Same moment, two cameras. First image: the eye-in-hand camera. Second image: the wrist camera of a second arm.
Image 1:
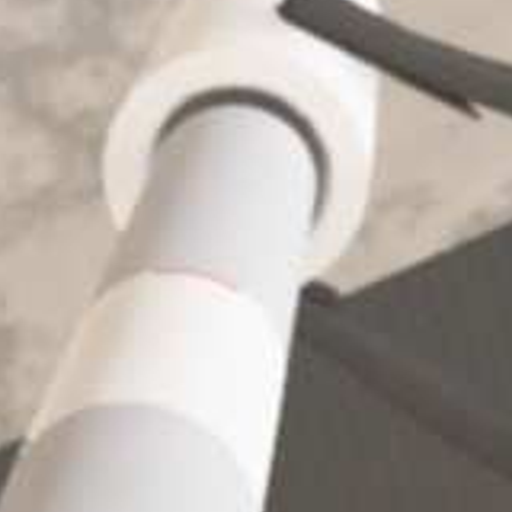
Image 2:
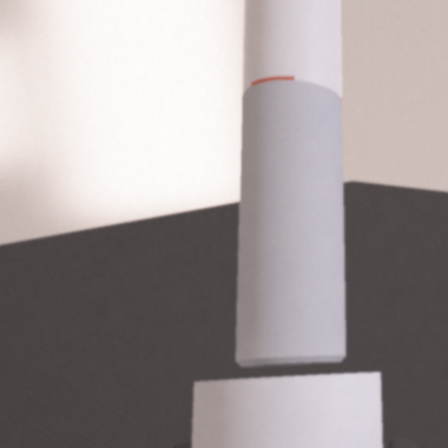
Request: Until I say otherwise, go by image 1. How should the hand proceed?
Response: It's lined up and straight, so slide it straight in.
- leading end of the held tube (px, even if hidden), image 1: (235, 180)
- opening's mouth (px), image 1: (236, 175)
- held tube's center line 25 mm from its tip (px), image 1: (210, 261)
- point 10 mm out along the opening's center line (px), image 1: (227, 205)
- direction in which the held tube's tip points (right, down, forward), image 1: [-0.01, -0.26, 0.97]
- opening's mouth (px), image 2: (290, 377)
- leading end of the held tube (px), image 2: (291, 364)
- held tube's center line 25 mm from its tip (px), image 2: (292, 226)
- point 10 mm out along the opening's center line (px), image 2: (290, 319)
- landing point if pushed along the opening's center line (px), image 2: (291, 377)
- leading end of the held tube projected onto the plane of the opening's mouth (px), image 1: (237, 173)
